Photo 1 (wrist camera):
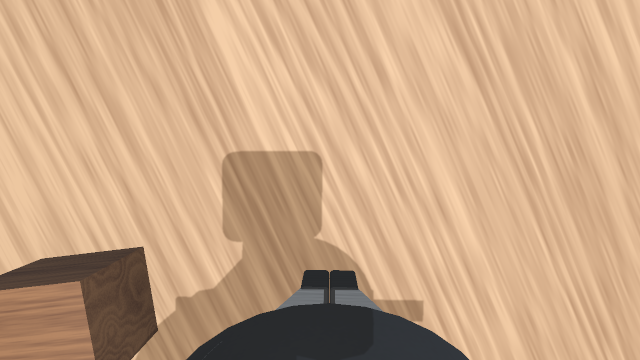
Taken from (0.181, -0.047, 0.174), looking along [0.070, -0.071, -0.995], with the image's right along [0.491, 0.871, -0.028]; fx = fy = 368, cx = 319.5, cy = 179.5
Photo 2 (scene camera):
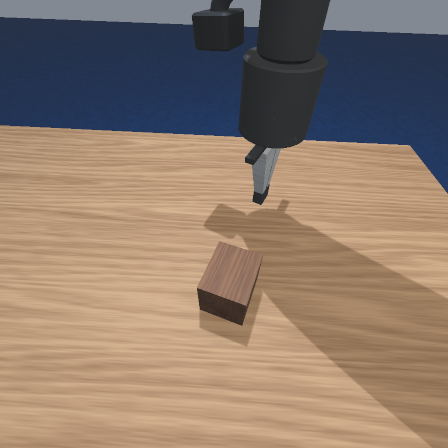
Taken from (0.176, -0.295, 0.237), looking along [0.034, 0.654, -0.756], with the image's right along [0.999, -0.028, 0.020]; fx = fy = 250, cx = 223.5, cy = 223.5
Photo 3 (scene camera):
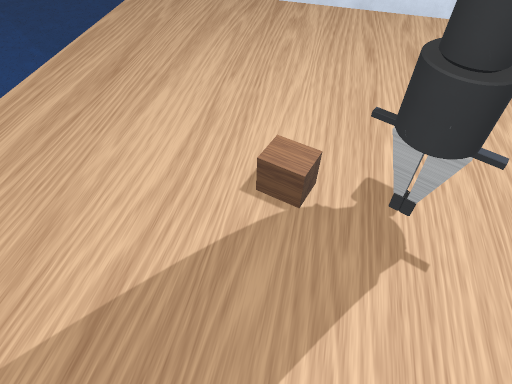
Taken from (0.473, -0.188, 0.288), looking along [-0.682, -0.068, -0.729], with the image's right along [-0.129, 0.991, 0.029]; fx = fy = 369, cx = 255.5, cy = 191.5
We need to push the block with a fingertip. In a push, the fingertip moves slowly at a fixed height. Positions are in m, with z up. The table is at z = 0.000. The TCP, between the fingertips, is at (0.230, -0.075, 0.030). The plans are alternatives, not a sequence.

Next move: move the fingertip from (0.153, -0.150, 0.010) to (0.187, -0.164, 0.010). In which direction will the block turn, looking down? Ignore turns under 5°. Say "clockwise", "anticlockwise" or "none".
clockwise

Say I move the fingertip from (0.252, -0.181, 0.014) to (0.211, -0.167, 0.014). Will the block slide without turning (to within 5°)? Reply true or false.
false

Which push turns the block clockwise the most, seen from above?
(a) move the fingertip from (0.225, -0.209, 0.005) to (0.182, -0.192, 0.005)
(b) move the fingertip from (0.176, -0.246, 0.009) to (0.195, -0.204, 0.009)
(a)

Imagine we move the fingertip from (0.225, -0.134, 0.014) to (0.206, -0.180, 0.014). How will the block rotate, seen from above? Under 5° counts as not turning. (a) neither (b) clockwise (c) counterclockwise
b

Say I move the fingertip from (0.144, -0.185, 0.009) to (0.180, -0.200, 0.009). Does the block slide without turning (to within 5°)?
No

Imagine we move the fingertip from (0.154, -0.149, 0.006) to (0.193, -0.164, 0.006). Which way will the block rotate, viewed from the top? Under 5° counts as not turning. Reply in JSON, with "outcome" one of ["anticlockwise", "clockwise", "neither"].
{"outcome": "clockwise"}

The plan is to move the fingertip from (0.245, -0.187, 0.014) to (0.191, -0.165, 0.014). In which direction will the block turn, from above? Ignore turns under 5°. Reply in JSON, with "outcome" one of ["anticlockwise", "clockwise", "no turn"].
{"outcome": "anticlockwise"}
